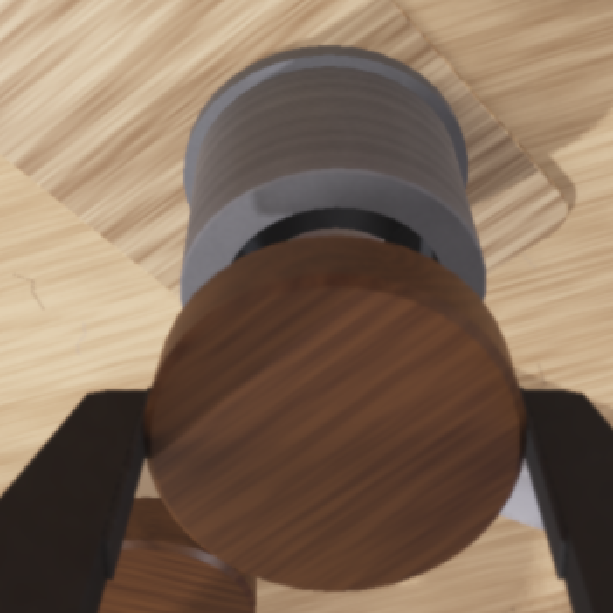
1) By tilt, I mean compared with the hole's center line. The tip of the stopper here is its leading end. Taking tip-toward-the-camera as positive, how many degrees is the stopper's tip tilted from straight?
-11 degrees

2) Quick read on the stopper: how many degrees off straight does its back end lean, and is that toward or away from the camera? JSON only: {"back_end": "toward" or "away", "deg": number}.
{"back_end": "toward", "deg": 11}

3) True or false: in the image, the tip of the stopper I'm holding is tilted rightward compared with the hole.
True

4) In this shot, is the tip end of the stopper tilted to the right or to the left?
It's tilted to the right.
